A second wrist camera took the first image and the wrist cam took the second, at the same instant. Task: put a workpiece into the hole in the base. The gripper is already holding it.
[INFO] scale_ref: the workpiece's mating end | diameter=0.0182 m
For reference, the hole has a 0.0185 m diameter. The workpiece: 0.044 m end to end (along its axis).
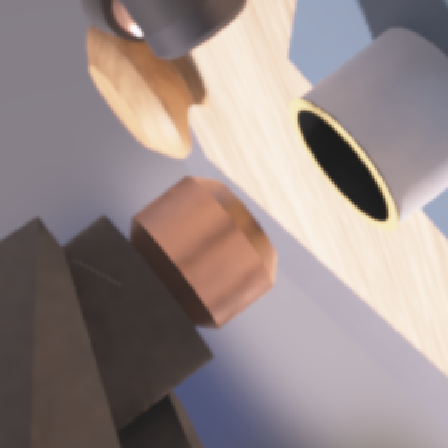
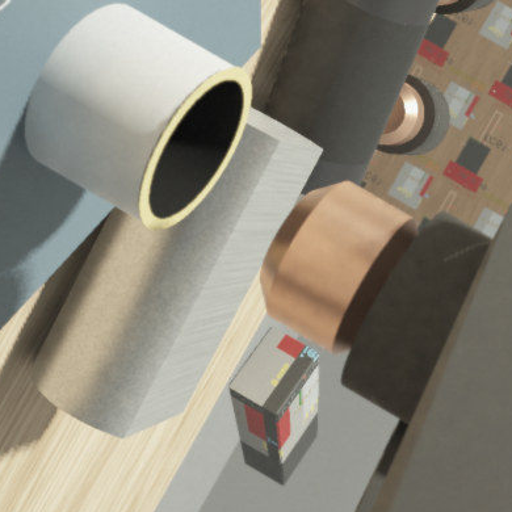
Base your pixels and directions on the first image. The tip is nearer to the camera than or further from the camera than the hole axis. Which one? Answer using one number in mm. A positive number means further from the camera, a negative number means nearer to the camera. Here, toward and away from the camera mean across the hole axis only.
-3

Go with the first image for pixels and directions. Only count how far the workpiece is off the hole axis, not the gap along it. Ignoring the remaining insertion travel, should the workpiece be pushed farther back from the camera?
Yes.
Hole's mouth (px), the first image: [341, 166]
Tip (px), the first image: [245, 219]
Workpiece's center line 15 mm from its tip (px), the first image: [151, 291]
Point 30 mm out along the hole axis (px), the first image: [158, 306]
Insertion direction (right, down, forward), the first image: [0.79, -0.61, -0.02]
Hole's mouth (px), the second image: [197, 149]
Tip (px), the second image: [290, 238]
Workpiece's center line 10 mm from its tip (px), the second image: [365, 281]
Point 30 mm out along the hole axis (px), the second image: [420, 279]
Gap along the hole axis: 15 mm
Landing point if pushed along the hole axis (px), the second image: [183, 175]
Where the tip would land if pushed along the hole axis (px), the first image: [336, 149]
